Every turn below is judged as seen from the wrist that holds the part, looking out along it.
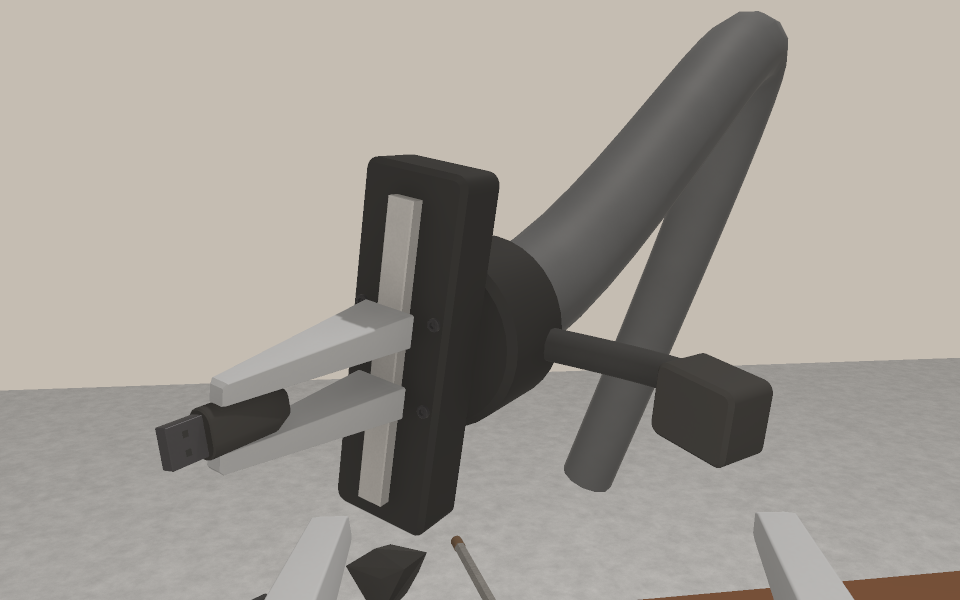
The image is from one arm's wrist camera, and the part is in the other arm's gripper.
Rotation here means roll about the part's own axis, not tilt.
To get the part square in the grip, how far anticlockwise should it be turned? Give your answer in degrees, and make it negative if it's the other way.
18
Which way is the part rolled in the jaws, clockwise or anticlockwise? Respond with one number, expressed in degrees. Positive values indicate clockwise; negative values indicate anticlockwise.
18
